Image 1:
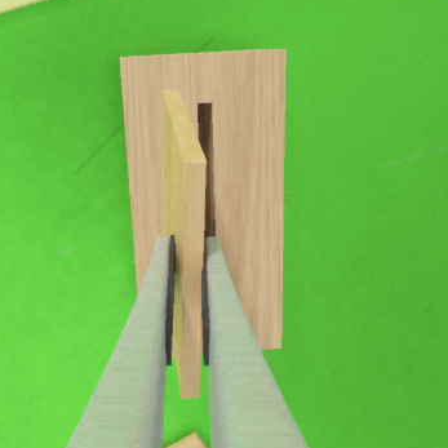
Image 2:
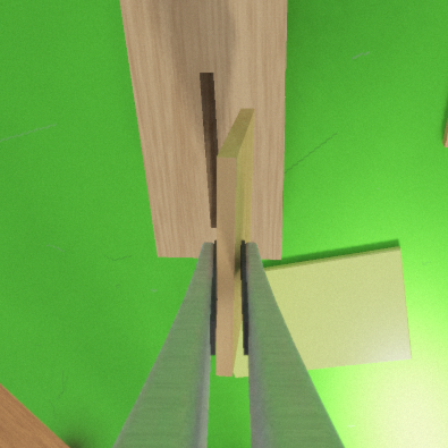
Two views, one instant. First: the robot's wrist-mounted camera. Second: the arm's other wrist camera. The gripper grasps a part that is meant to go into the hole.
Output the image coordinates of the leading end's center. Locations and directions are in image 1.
[170, 190]
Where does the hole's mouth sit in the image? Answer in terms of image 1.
[207, 196]
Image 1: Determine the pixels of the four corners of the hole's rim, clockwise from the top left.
[197, 103], [212, 102], [216, 279], [203, 280]
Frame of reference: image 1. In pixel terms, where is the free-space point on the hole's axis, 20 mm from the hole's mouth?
[215, 210]
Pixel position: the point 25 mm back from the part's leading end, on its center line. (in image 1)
[177, 225]
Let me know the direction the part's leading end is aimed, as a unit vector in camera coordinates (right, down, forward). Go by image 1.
[-0.08, -0.50, 0.86]
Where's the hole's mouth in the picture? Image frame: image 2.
[212, 157]
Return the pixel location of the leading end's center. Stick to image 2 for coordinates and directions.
[245, 198]
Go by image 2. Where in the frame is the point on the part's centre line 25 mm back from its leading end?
[238, 226]
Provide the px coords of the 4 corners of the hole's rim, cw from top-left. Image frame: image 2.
[199, 72], [213, 72], [222, 228], [210, 228]
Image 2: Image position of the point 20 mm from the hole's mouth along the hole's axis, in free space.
[204, 182]
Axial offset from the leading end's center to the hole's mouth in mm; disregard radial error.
18.6 mm
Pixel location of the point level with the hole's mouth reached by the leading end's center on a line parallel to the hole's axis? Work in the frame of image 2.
[249, 174]
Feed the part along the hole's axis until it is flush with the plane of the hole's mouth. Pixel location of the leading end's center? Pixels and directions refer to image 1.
[166, 178]
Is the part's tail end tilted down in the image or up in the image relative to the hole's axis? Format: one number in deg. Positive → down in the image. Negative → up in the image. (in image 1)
10
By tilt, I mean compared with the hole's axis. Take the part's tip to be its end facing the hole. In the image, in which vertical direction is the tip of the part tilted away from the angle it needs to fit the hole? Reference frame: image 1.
Up
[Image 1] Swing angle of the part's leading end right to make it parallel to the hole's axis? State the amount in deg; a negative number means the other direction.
1
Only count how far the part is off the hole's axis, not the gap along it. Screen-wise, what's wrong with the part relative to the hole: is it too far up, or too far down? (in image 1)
It's too far up on the screen.
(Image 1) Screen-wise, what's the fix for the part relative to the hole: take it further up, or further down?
Take it further down on the screen.
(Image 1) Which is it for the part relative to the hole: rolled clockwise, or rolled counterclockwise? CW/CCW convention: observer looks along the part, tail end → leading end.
clockwise
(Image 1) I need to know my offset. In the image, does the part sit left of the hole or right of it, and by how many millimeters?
Left of it, 13.9 mm
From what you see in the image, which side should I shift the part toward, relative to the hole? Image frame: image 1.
The right
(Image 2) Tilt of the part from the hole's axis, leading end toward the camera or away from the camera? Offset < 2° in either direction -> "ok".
away
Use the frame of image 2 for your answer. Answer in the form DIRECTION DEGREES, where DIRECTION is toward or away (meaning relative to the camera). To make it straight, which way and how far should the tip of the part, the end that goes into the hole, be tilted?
toward 9
